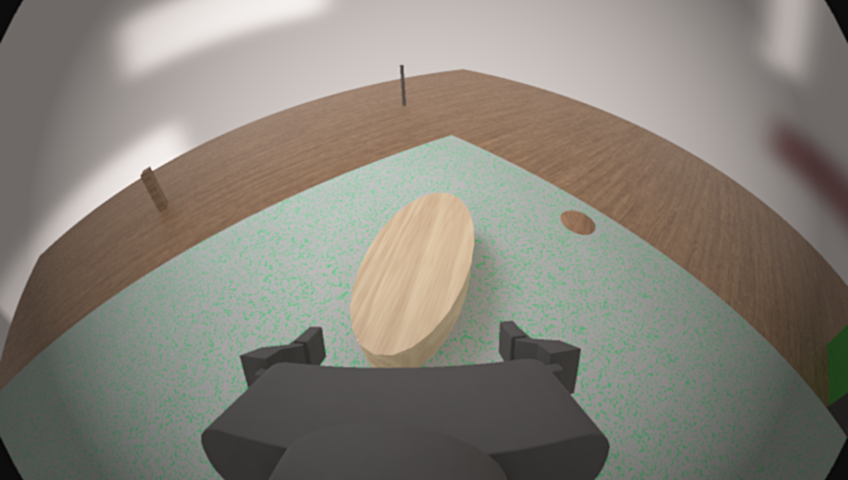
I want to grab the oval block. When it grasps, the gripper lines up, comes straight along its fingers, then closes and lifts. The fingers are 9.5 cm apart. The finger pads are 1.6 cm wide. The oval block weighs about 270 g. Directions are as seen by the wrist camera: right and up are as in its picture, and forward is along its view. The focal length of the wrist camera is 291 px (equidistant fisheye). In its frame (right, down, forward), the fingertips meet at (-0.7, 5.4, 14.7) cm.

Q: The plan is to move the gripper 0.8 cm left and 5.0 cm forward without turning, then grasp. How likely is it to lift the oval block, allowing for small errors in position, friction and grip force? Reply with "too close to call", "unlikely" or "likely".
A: too close to call

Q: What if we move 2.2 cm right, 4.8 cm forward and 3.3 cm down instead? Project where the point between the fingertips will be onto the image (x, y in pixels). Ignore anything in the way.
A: (445, 361)

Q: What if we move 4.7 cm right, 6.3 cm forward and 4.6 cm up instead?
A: (478, 251)

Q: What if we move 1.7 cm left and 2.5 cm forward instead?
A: (385, 328)

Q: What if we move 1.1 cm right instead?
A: (430, 343)
